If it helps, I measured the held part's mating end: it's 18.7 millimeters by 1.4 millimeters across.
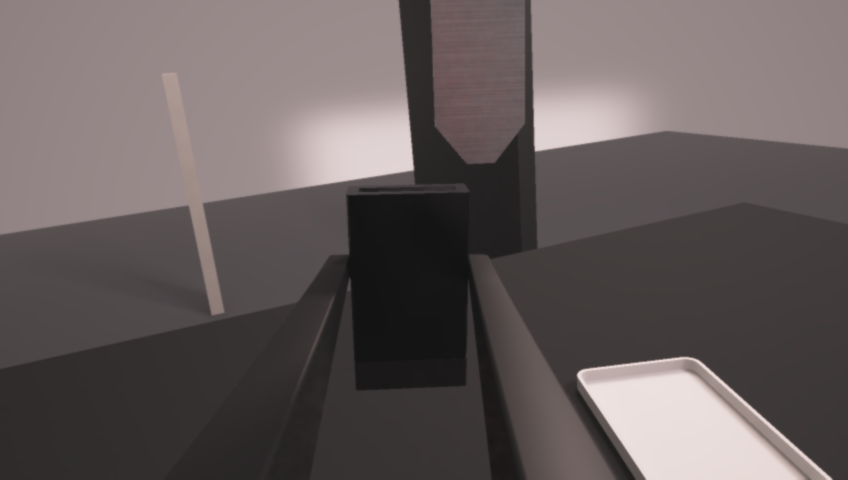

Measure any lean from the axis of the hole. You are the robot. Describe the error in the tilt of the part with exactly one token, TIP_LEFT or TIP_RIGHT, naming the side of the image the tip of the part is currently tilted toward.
TIP_RIGHT
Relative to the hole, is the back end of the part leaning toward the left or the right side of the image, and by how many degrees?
Toward the left side, 1.9 degrees
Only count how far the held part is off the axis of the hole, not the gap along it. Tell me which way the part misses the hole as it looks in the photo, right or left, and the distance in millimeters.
Right, 15.8 millimeters
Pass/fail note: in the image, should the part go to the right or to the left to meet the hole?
To the left
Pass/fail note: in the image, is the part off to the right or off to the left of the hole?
Off to the right
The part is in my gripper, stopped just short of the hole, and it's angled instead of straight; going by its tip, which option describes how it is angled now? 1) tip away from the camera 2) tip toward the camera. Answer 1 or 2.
2
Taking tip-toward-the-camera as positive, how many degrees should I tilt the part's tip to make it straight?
-5.5 degrees
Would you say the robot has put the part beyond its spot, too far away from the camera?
No
